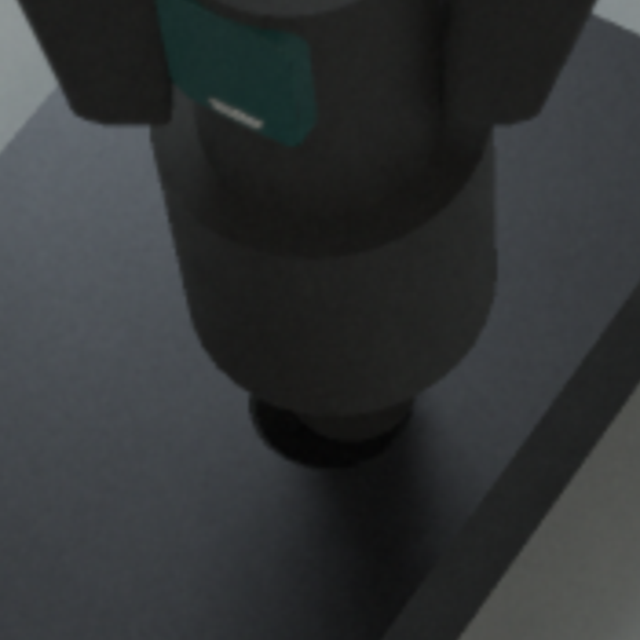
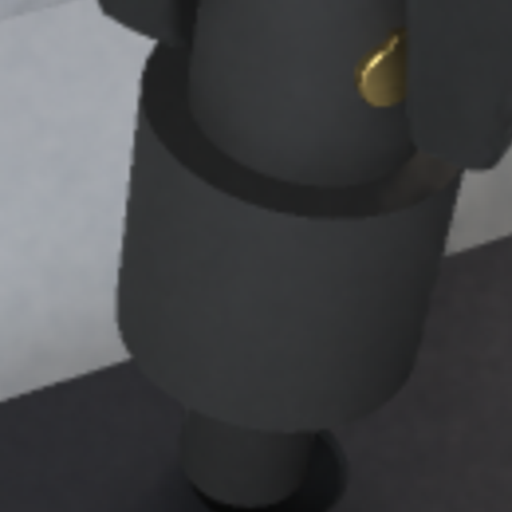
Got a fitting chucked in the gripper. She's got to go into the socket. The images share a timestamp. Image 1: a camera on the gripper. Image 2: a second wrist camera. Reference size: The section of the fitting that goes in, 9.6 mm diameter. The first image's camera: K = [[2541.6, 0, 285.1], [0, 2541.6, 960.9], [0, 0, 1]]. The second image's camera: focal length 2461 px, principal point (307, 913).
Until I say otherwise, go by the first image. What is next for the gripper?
Swing the fitting's tail end 3° right and 5° away from the camera, pivoting on its tip. Shift the fitting 1.7 mm left and 0.9 mm toward the camera. Then slide it straight in.
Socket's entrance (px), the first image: (330, 401)
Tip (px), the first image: (353, 385)
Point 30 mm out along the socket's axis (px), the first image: (316, 114)
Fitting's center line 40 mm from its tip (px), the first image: (309, 22)
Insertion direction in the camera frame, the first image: [0.05, 0.39, 0.92]
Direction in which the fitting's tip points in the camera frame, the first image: [0.09, 0.31, 0.95]
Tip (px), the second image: (242, 461)
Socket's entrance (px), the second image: (268, 468)
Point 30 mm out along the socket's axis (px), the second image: (295, 152)
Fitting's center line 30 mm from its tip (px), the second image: (303, 129)
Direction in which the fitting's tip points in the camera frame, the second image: [-0.15, 0.55, 0.82]
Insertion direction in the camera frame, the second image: [-0.07, 0.51, 0.86]
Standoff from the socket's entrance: 0.6 mm
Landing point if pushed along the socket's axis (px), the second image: (242, 466)
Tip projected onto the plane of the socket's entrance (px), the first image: (353, 390)

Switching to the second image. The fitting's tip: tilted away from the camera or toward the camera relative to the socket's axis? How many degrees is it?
Toward, 3°

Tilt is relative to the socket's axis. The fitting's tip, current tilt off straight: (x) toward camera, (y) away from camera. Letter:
x

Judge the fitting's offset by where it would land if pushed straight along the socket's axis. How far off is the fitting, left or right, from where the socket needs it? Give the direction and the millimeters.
1.9 mm left

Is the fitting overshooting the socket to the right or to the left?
left
